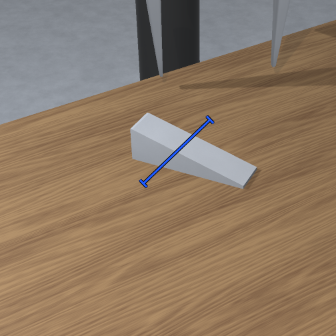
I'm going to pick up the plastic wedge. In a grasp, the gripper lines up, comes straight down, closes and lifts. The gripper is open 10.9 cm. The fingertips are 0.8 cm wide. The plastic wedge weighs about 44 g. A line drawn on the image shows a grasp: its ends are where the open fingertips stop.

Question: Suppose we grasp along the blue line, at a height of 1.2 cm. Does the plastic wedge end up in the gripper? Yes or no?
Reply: Yes
